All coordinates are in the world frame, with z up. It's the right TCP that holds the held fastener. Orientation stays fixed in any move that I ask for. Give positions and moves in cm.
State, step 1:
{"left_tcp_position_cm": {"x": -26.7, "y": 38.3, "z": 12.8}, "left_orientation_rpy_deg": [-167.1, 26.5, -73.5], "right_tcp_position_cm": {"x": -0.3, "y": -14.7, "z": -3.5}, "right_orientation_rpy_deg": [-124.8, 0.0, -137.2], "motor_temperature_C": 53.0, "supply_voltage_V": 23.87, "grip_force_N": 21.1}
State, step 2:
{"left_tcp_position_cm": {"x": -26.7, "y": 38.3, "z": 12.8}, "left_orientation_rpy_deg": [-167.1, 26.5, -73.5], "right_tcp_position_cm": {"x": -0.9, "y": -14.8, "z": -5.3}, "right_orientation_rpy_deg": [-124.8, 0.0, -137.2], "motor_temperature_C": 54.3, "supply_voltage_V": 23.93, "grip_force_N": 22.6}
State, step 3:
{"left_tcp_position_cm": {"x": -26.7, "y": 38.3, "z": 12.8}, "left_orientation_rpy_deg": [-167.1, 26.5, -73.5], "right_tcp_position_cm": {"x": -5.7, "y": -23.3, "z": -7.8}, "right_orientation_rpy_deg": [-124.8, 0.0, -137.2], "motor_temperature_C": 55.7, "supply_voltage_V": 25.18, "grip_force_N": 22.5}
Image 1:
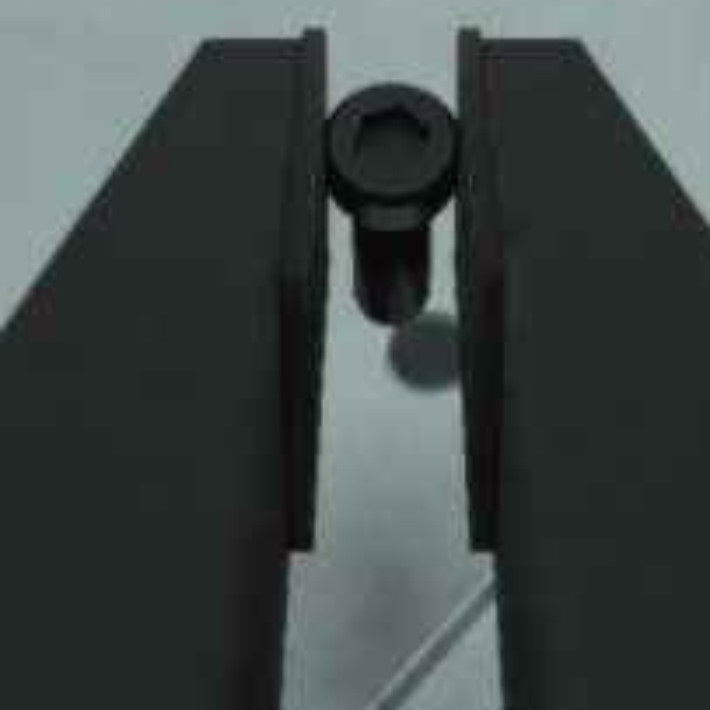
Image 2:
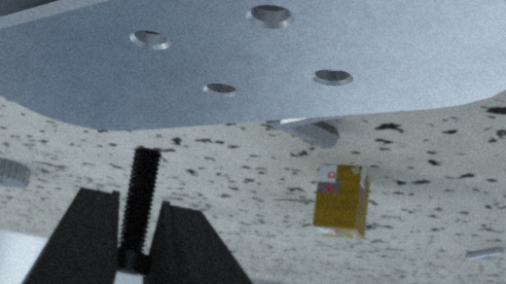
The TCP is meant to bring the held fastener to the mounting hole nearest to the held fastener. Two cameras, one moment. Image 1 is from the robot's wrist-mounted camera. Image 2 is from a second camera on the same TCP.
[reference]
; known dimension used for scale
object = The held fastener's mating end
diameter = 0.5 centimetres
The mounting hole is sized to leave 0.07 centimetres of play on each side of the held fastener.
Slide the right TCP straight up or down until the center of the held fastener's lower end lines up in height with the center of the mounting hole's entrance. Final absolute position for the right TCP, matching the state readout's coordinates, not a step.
{"x": -5.7, "y": -23.3, "z": -10.1}

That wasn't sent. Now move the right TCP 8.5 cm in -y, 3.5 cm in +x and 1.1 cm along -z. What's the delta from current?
{"x": 3.5, "y": -8.5, "z": -1.1}
